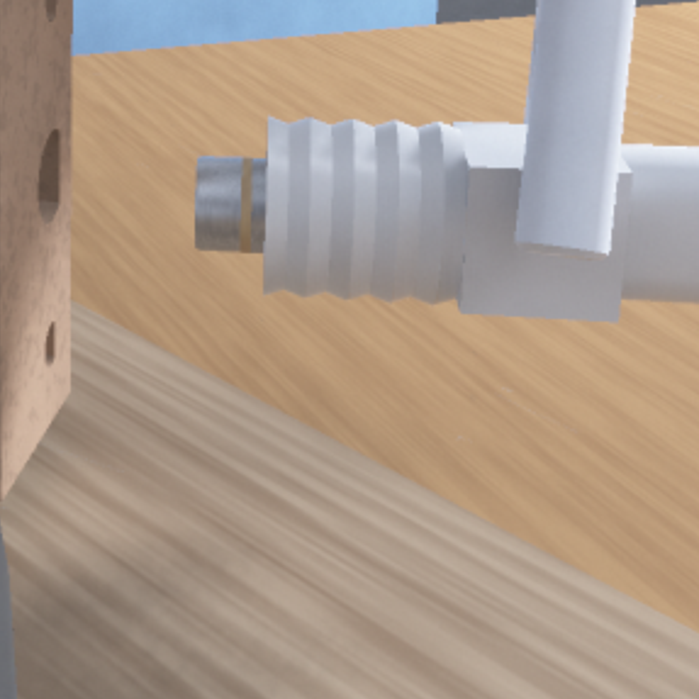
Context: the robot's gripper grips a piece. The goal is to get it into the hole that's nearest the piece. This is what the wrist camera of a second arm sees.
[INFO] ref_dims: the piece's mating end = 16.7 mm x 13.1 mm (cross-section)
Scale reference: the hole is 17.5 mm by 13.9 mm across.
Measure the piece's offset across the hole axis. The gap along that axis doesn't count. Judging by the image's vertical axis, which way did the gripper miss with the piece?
Down
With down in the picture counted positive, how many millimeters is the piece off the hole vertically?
1.8 mm
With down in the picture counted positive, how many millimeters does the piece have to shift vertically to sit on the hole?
-1.8 mm
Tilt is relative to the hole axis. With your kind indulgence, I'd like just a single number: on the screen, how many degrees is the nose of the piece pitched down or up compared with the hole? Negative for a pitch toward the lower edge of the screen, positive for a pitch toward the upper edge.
-4°
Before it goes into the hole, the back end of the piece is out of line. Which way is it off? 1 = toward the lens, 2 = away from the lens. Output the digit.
2
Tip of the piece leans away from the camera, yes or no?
No
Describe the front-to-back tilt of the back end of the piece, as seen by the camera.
Leaning away from the camera
